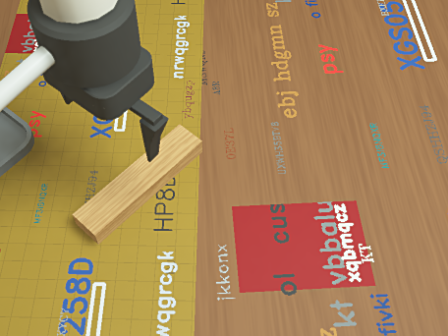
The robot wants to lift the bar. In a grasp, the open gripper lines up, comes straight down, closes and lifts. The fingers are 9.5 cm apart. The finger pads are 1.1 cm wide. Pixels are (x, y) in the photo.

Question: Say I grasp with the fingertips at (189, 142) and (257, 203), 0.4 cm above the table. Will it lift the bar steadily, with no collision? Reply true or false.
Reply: false
